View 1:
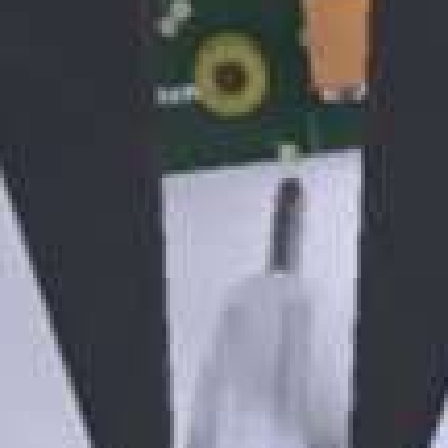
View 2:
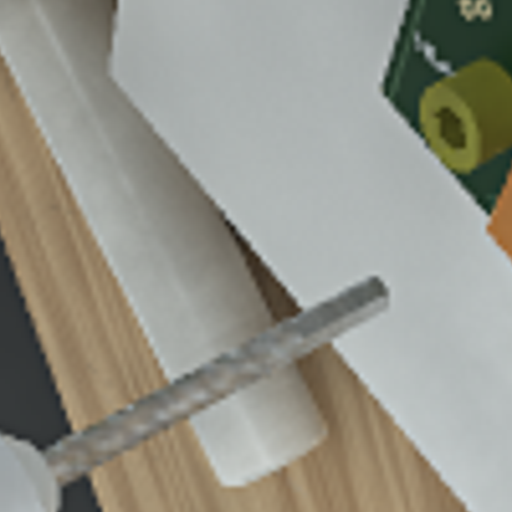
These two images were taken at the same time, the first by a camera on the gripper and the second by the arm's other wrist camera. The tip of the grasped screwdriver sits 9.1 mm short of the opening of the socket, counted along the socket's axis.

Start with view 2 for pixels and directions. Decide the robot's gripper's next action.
Tilt the grasped screwdriver's tail end 2° to the near side, pivoting on its tip. Roll it 8° counterclockwise, as seen from its tail end. Shift the grasped screwdriver 9.5 mm toward the top of the picture and 7.8 mm to the near side. Then slide it straight in.
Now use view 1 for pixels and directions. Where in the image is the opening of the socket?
(230, 79)
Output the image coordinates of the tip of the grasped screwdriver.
(291, 190)
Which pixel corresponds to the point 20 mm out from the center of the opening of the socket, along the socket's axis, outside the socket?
(227, 126)
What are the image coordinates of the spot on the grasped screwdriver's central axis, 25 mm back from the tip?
(283, 271)
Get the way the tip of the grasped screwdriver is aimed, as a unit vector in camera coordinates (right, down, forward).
[0.04, -0.46, 0.89]
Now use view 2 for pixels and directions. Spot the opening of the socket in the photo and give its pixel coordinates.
(449, 129)
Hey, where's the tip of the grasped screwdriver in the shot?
(380, 291)
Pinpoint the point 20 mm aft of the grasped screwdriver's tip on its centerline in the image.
(203, 387)
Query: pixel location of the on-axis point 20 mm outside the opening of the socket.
(273, 229)
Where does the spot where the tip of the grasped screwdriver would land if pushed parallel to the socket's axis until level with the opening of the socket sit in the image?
(455, 247)
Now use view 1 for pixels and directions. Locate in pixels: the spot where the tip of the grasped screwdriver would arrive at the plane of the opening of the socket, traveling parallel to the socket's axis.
(290, 167)
